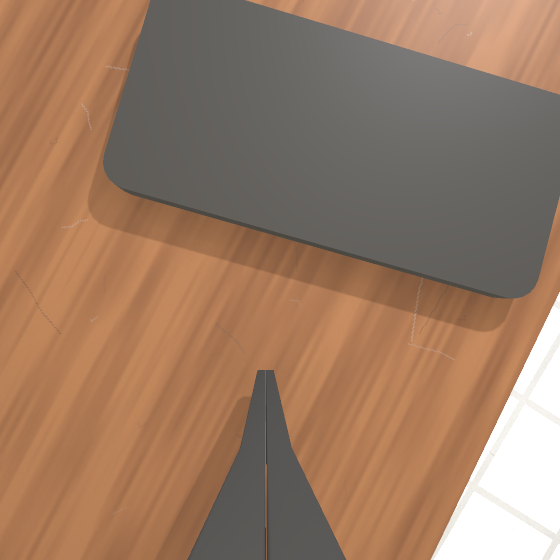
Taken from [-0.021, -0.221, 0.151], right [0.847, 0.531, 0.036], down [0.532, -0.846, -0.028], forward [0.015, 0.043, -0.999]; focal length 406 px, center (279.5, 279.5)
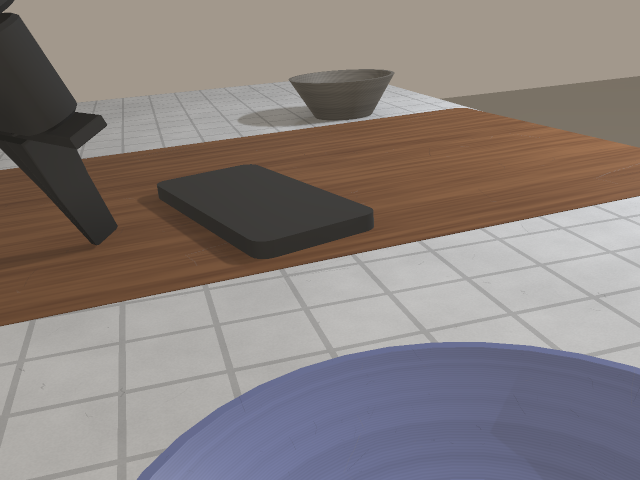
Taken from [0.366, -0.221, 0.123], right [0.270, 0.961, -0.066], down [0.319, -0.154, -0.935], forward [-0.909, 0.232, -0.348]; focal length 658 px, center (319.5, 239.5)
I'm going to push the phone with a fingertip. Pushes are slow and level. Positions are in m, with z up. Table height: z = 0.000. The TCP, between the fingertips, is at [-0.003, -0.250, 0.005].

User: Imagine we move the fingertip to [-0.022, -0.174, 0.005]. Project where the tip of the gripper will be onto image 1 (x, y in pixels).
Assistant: [334, 179]

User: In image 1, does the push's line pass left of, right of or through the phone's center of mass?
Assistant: Through it

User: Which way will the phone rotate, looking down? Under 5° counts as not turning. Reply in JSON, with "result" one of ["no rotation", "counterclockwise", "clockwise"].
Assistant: {"result": "no rotation"}
